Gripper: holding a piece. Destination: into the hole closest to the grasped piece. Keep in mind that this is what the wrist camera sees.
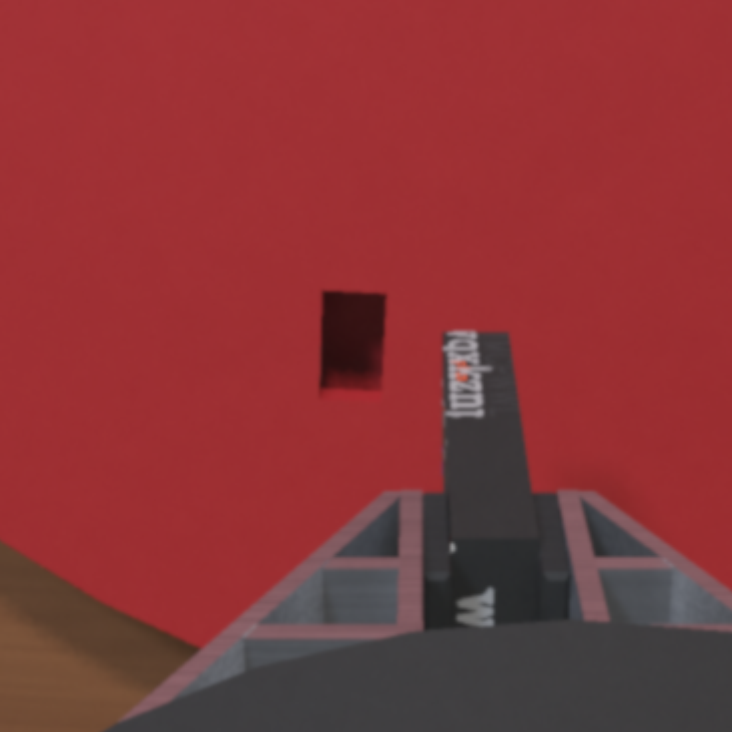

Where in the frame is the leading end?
(474, 390)
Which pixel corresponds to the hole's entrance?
(352, 347)
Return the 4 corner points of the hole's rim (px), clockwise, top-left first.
(322, 290), (386, 293), (381, 402), (318, 399)
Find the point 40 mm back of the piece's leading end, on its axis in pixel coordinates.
(490, 580)
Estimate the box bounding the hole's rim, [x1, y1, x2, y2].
[318, 290, 386, 402]
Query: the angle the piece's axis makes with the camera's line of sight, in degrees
24 degrees
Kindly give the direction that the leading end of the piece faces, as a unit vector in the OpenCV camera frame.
[0.00, -0.42, 0.91]
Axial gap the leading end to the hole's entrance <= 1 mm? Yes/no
no
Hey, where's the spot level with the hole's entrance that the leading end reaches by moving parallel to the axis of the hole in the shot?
(468, 314)
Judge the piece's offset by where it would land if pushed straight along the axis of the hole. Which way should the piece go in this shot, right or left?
It should go left.
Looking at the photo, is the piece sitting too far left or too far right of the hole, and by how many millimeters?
Too far right, 14.2 mm
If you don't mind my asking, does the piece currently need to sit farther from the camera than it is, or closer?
farther
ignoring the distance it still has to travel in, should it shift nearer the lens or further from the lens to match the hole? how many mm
further from the lens, 4.6 mm
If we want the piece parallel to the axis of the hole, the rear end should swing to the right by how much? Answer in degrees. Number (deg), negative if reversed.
0
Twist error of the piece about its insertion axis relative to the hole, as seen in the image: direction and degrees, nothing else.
counterclockwise 3°
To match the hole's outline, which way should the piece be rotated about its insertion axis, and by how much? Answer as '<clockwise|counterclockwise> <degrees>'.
clockwise 3
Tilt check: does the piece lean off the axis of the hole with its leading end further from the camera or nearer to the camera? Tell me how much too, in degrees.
0 degrees
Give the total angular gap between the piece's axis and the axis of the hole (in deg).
0 degrees
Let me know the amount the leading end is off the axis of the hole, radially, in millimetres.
14.9 mm
